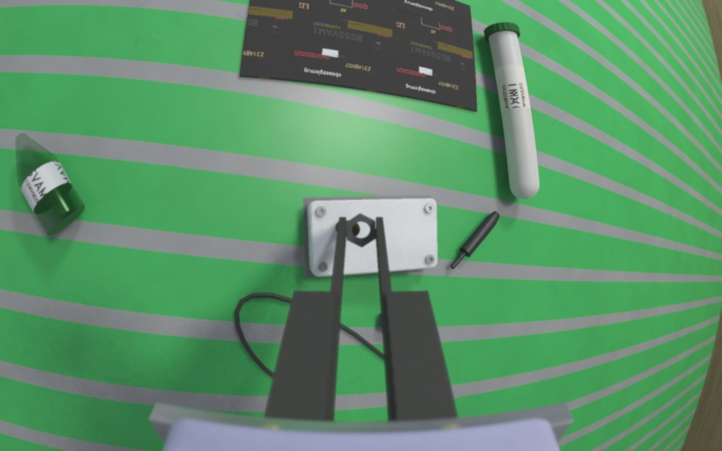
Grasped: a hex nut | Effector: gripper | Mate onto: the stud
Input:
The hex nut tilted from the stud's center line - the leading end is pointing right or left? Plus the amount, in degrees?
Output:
right, 14 deg

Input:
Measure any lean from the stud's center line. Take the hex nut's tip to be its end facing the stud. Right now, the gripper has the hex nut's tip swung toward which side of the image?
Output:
Right

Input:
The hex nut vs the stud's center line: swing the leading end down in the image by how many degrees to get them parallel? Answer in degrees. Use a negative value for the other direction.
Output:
5

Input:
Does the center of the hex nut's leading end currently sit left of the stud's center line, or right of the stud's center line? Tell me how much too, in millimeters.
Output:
right, 3.4 mm

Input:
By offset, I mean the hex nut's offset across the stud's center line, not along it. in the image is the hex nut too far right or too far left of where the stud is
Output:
too far right

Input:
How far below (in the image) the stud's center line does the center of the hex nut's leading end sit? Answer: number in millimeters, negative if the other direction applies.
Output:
-0.3
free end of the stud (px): [352, 229]
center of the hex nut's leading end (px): [360, 229]
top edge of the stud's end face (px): [352, 221]
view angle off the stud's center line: 13 deg
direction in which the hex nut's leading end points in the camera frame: [0.00, -0.13, 0.99]

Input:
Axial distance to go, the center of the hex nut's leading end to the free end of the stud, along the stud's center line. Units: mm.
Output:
Unclear when looking along the axis: about 0 to 12 mm. A look from the side would help.
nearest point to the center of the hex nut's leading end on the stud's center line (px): [353, 229]
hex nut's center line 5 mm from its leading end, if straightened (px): [363, 229]
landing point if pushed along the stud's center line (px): [359, 228]
